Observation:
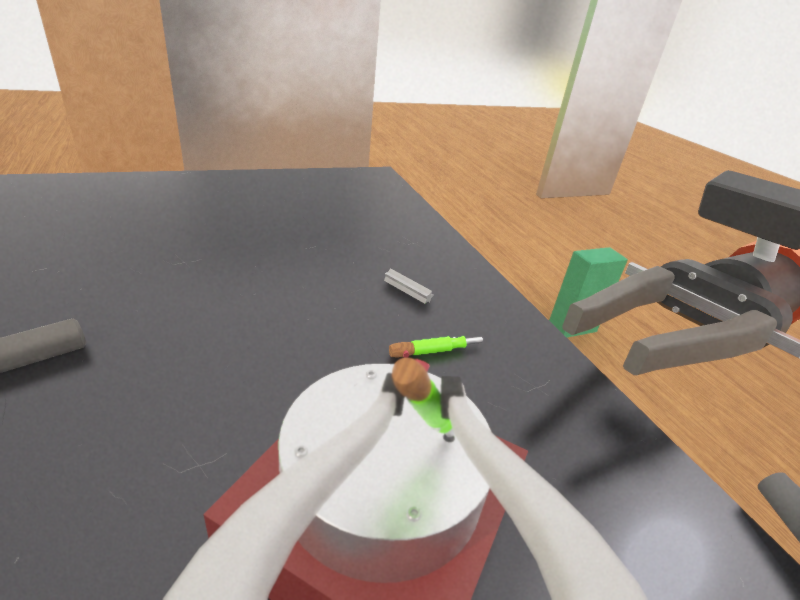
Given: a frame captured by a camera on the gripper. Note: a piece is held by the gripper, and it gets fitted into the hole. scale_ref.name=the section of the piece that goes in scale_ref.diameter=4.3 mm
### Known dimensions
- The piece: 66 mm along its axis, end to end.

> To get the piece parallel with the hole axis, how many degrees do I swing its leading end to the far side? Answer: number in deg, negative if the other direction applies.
-32

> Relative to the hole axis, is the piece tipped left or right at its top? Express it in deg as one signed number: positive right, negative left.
-14

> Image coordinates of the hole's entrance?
(448, 437)

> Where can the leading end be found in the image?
(450, 431)

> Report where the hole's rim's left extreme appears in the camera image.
(442, 435)

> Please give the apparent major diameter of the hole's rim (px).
13

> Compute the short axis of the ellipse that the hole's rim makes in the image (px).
9

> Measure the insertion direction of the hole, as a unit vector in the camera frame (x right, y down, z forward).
[-0.11, 0.82, 0.56]

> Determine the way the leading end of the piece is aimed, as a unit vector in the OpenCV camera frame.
[0.26, 0.47, 0.84]

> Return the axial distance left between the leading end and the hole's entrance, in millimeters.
3.2

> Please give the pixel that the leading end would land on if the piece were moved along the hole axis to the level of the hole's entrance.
(448, 436)

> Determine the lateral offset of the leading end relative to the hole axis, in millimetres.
0.3
